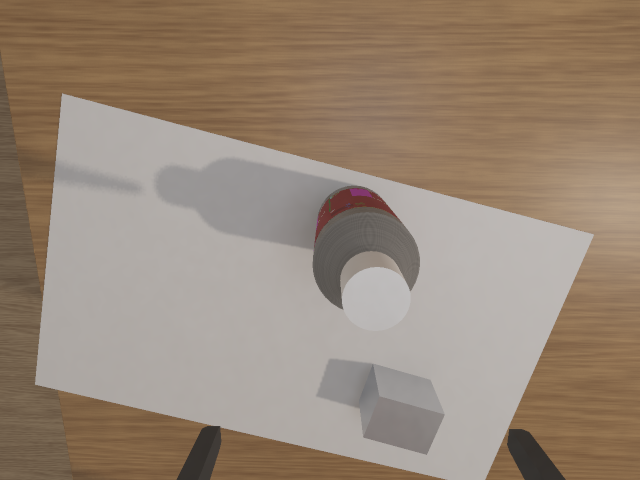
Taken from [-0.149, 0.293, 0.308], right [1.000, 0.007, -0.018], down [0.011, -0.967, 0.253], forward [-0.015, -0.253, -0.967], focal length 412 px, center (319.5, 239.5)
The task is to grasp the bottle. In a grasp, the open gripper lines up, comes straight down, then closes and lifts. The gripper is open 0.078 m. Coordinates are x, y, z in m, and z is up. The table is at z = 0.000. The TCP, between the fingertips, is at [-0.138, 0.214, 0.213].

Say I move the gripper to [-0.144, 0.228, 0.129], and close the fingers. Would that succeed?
Yes

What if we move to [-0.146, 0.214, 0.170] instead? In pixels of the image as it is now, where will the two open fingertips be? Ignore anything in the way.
[229, 352] and [438, 353]
